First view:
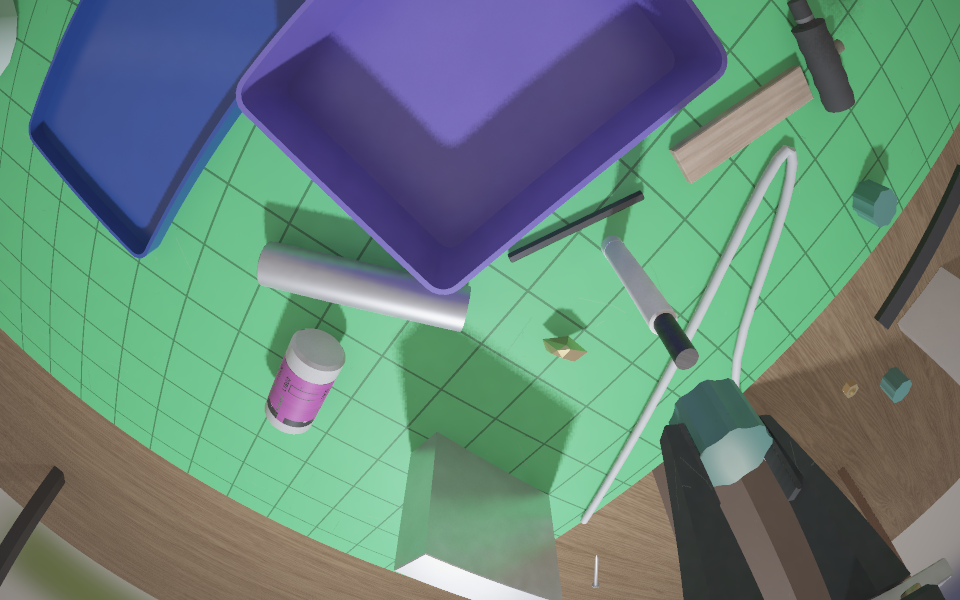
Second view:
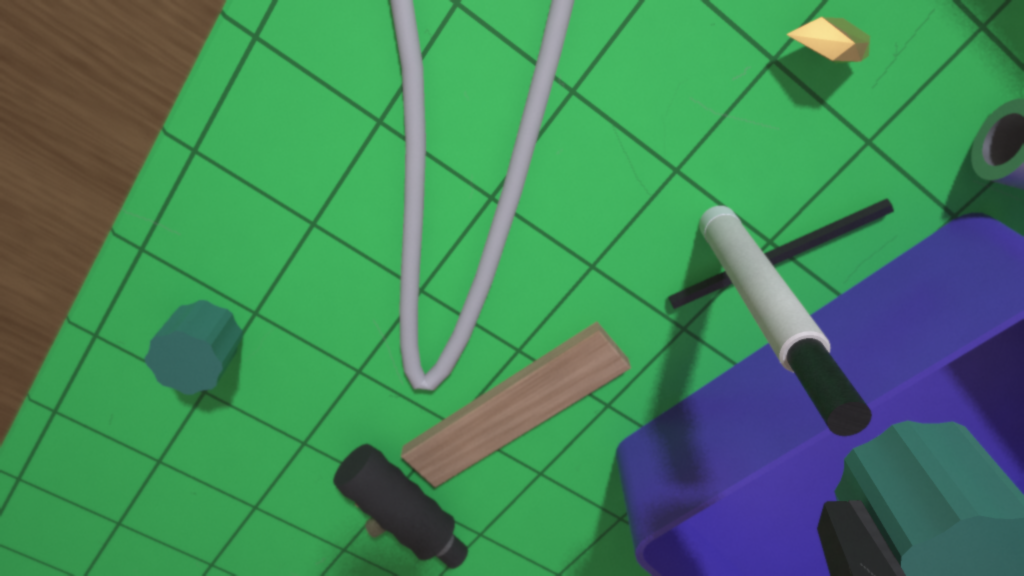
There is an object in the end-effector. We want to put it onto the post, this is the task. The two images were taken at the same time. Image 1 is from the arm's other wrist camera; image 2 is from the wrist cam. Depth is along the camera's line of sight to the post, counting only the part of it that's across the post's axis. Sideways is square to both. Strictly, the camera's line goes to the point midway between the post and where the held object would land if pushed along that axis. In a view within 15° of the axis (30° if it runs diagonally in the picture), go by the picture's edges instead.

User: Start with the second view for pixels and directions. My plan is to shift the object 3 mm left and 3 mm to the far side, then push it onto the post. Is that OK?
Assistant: Yes. It's already straight, so go ahead.
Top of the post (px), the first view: [687, 359]
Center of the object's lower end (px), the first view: [705, 409]
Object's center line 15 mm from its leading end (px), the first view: [725, 443]
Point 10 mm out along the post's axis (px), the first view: [698, 377]
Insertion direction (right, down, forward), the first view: [0.00, -0.47, 0.88]
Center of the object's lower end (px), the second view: [908, 475]
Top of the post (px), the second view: [849, 419]
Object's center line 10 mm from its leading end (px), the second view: [938, 519]
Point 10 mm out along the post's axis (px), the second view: [872, 453]
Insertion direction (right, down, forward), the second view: [0.00, -0.47, 0.88]
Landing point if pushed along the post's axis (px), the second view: [856, 402]
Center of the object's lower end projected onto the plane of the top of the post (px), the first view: [682, 369]
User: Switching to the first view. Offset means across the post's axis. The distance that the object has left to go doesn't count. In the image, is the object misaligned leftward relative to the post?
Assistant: Yes
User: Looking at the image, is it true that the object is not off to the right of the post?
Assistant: Yes
